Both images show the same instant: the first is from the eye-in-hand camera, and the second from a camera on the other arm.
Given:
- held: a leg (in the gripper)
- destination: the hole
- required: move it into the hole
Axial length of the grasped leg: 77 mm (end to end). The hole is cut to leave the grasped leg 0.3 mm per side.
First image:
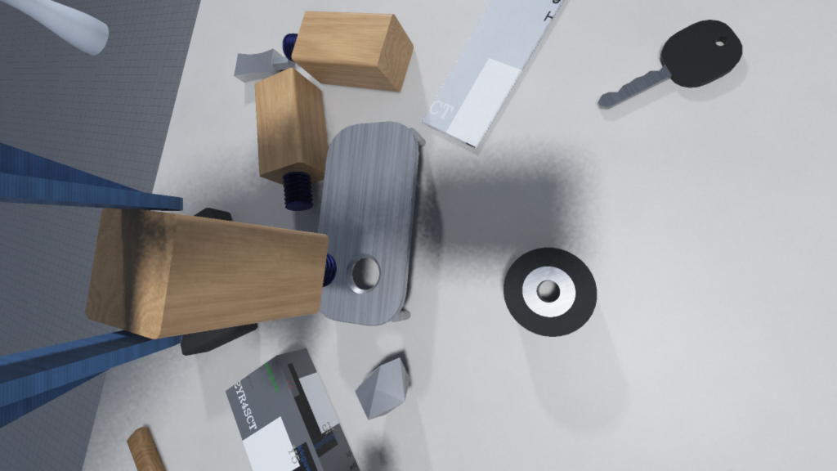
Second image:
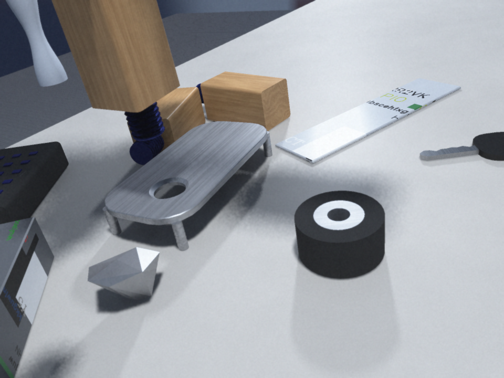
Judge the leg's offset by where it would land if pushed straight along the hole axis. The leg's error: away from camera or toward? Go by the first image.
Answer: Away from the camera.
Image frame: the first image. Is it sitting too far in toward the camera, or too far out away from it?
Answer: Too far out away from it
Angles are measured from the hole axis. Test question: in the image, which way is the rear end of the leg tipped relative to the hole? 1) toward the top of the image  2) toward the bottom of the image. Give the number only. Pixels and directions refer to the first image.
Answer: 2
